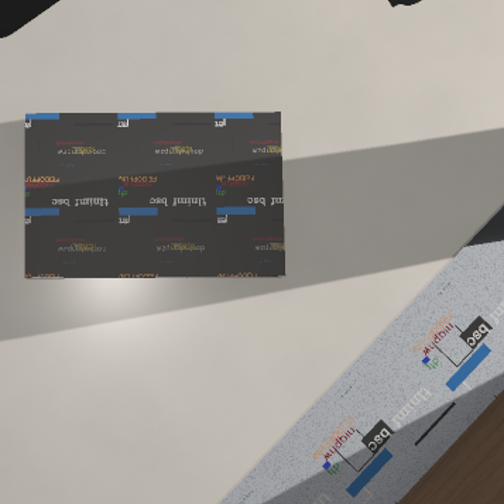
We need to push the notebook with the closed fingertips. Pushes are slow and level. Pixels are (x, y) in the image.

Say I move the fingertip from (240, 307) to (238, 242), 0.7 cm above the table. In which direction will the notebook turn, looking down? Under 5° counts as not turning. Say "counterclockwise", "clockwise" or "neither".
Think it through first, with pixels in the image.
In the image, it goes mostly up.
The center of mass is at (153, 195).
The push's line passes right of the center of mass.
Pushing up, right of the center of mass, turns it counterclockwise.
Answer: counterclockwise
